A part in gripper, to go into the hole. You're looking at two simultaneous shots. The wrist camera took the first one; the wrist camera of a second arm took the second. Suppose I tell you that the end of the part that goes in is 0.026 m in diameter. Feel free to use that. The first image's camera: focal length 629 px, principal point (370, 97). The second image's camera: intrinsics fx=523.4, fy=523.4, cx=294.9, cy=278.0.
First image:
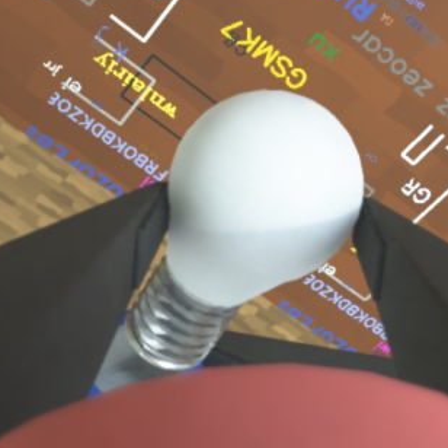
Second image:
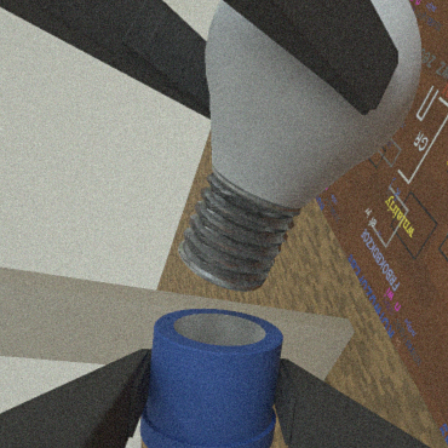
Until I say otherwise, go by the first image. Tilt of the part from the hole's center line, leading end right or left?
Left

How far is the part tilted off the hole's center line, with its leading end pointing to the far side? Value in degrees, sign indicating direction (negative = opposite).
-9

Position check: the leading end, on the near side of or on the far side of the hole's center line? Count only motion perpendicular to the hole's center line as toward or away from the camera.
Near side

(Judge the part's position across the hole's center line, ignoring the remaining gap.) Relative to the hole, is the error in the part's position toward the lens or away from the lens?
Toward the lens
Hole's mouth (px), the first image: (138, 360)
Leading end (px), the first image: (166, 334)
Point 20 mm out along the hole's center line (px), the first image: (146, 318)
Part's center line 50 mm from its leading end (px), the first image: (255, 203)
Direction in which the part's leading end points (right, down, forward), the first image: [-0.56, 0.79, 0.26]
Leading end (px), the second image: (221, 266)
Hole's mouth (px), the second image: (220, 328)
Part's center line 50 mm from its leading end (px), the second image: (301, 92)
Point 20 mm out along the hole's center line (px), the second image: (227, 263)
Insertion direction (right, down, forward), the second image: [-0.14, 0.96, 0.23]
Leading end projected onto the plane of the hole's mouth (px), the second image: (213, 337)
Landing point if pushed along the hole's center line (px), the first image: (157, 377)
